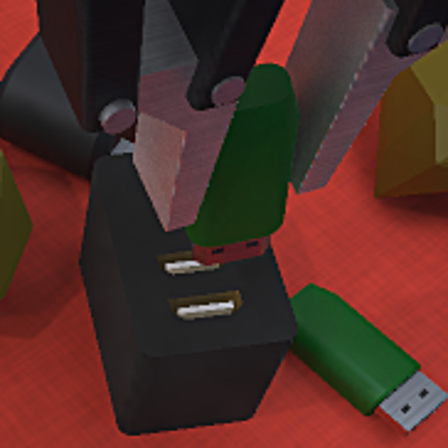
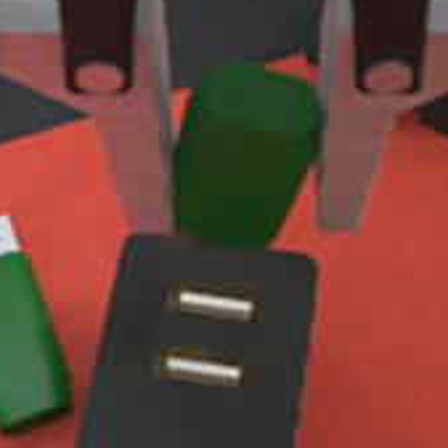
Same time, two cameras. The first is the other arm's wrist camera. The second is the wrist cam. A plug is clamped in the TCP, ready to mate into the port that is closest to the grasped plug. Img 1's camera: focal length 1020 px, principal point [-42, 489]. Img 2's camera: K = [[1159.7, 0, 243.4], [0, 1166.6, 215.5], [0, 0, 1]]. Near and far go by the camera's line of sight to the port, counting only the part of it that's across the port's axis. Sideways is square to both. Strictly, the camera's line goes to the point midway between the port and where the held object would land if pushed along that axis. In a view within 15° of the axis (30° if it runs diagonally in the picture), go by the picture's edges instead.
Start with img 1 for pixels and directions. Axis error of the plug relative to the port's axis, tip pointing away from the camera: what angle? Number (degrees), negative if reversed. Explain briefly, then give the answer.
If it were straight, the plug would be seen about 40° from end-on
It's seen about 36° from end-on
Its rear end leans 40 - 36 = 4° nearer to the camera, so its tip points further from the camera
Answer: 4
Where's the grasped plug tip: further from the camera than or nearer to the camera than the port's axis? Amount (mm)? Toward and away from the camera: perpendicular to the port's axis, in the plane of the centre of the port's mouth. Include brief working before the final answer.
Img 1: tip at [230, 251], port at [206, 305]
Img 2: tip at [213, 237], port at [215, 300]
Let g be the gap along the axis, d the offset away from img 1's camera, and s the offset to the right in img 1
s ≈ 0.8 mm
In img 1 it looks 10.5 mm out along the axis: 0.6 g + 0.8 d = 10.5
In img 2 it looks 9.0 mm out along the axis: 0.39 g - 0.65 d + 0.65 s = 9.0
Solving: g = 19.4 mm, d = -1.4 mm
Answer: nearer, 1.4 mm
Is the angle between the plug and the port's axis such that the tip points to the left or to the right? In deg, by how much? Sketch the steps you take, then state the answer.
Tip at [230, 251]
30 mm back along its center line: [240, 137]
If it were straight, that would be at [274, 133]
The difference has a component of 30.6 px to the left
At about 6.4 px/mm, that's 30.6 / 6.4 = 4.8 mm
Its rear end leans asin(4.8 / 30) = 9° that way, so its tip points to the right
Answer: right, 9°
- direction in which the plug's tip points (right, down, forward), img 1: [0.19, 0.39, 0.90]
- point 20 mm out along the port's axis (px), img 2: [211, 246]
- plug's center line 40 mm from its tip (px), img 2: [261, 99]
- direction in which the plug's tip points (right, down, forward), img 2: [-0.16, 0.41, 0.90]
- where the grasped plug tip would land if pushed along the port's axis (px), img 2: [217, 290]
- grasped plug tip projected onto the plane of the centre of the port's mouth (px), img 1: [208, 312]
